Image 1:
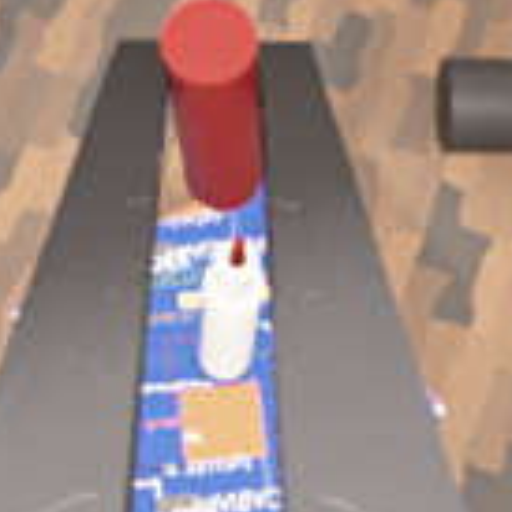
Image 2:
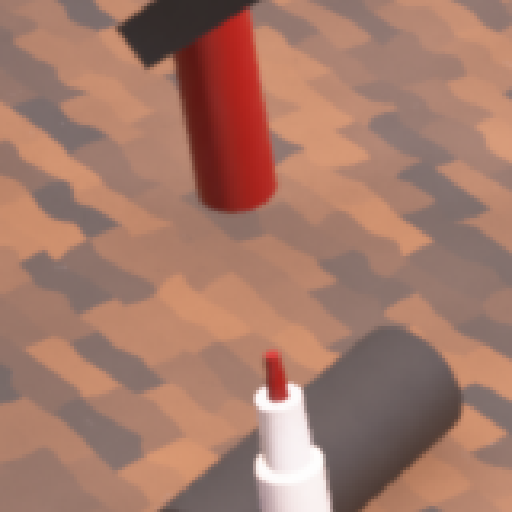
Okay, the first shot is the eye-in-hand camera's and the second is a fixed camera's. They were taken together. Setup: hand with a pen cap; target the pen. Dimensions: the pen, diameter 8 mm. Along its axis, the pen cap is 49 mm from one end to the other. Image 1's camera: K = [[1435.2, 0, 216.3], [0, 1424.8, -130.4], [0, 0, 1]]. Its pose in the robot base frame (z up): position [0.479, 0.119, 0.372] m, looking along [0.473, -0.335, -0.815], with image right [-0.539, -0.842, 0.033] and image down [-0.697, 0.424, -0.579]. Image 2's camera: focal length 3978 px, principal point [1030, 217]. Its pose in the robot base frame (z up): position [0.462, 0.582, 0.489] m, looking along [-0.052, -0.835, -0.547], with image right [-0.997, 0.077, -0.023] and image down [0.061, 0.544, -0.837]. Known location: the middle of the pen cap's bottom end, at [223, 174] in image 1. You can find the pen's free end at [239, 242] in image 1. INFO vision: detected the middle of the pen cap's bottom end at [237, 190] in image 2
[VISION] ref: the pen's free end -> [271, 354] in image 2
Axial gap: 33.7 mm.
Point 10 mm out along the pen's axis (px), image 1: [241, 221]
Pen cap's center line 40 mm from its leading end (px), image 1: [212, 69]
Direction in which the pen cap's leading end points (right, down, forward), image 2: [0.01, 0.78, 0.62]
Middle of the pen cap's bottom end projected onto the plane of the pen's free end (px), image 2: [266, 370]
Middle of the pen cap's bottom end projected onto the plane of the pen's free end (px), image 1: [216, 252]
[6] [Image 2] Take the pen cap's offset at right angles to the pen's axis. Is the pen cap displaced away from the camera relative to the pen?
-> No
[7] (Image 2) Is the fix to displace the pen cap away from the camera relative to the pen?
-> Yes
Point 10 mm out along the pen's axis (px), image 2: [263, 302]
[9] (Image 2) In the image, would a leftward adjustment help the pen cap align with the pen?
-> No
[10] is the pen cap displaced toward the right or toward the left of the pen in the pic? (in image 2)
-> toward the left
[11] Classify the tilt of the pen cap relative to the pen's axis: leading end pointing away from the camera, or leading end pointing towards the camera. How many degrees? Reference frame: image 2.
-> Away, 5°
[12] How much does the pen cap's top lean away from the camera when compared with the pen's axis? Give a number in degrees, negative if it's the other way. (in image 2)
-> -5
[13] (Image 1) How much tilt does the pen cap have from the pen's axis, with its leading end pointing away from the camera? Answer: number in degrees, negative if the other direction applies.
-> 4
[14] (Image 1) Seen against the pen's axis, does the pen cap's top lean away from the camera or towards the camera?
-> Towards
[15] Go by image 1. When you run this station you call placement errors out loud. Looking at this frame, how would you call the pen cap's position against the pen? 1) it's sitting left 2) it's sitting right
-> 1
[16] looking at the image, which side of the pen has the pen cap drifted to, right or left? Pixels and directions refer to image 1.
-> left
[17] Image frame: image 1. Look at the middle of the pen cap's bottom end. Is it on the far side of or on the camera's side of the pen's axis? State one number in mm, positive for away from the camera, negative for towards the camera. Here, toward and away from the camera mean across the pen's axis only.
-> -2
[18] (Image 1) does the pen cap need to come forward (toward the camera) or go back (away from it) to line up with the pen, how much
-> back, 2 mm
